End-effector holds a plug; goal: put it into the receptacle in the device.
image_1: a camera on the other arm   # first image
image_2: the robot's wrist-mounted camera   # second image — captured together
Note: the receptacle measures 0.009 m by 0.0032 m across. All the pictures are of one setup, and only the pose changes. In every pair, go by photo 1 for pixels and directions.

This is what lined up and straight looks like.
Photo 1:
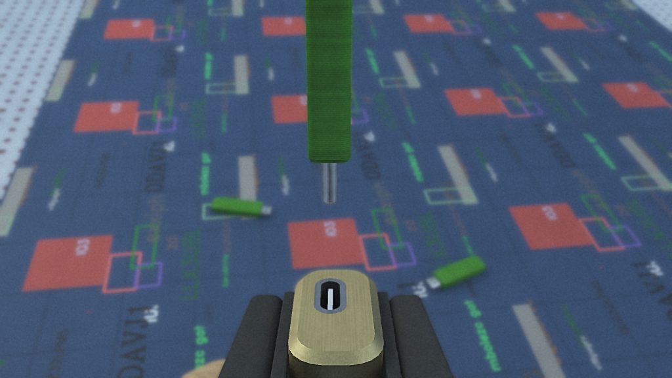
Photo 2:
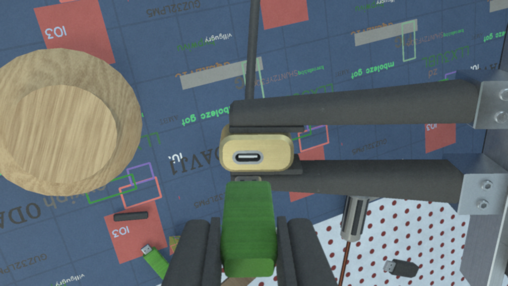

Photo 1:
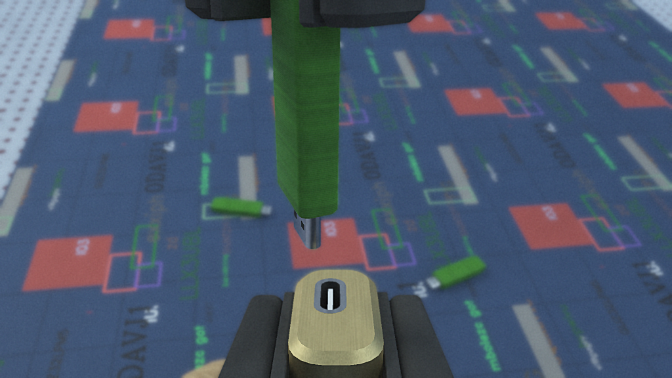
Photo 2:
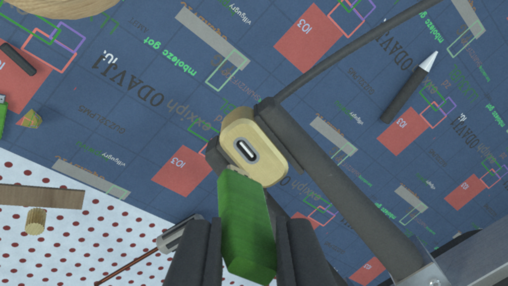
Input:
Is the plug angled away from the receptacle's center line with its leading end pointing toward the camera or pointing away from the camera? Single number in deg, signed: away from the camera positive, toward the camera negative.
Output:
7

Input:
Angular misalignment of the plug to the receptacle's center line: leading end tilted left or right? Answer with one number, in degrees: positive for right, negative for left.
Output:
0

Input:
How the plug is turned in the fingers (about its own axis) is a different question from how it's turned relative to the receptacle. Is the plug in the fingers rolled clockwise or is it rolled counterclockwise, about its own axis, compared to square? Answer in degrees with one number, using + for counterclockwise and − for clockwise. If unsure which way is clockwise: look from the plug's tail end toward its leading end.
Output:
-31

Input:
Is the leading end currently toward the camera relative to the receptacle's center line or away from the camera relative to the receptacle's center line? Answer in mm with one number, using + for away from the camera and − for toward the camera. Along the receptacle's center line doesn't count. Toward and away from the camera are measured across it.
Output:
0

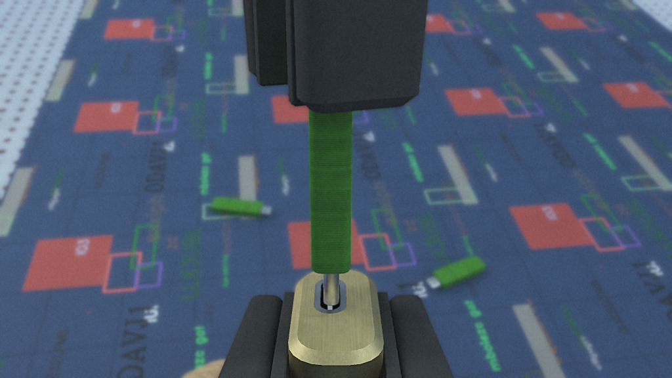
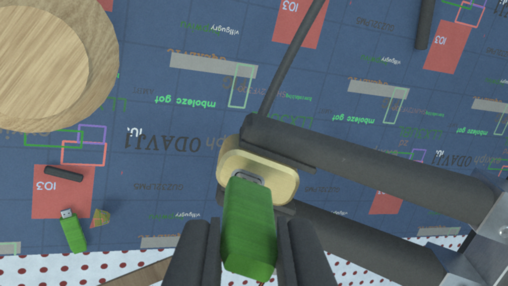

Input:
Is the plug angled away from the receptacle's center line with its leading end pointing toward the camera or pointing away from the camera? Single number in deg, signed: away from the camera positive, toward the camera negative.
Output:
0

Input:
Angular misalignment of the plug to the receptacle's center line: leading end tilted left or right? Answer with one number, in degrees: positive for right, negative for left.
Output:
0

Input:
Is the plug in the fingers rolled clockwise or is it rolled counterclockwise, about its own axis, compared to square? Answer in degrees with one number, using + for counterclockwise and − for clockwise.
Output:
-22

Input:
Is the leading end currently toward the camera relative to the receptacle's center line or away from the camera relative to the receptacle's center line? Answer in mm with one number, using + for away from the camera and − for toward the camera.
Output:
0

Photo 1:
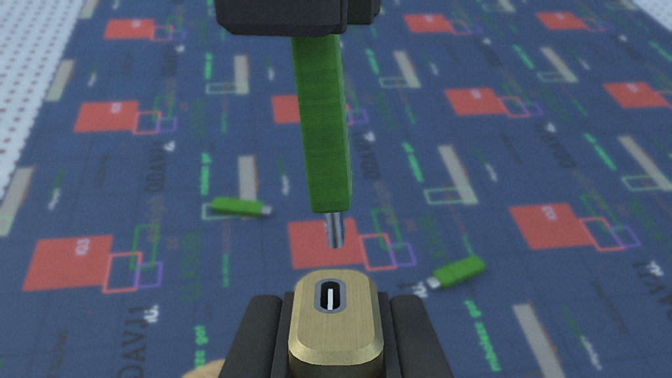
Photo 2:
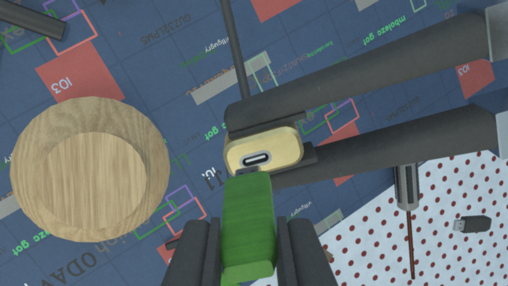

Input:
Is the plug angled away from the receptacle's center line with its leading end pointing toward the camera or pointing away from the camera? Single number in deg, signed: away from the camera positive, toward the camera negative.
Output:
-2

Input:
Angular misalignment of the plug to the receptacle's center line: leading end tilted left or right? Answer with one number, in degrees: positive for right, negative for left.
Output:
5

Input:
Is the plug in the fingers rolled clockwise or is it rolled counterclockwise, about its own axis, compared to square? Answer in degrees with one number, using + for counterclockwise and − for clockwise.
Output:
13

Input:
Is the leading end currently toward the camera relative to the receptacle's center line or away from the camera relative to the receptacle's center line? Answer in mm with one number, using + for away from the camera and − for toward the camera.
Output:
2

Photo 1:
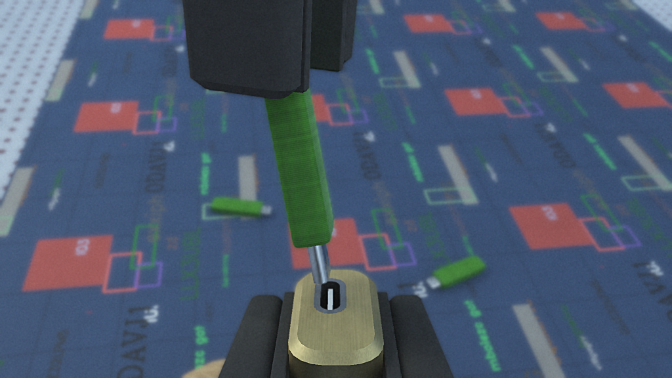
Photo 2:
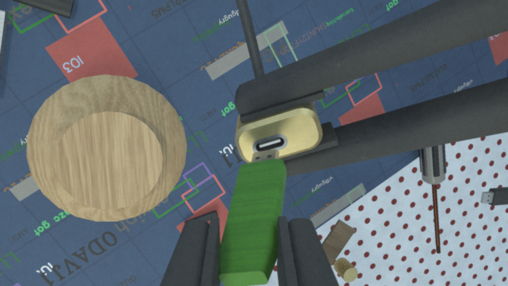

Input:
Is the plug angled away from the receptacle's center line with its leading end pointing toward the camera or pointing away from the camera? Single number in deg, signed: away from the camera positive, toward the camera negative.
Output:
-11

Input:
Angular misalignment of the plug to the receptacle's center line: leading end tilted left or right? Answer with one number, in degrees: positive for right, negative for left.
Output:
10

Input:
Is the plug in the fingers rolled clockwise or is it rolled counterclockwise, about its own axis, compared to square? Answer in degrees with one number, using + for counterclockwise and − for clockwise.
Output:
18

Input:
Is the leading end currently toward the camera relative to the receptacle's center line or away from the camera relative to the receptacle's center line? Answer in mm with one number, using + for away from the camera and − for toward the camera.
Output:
2
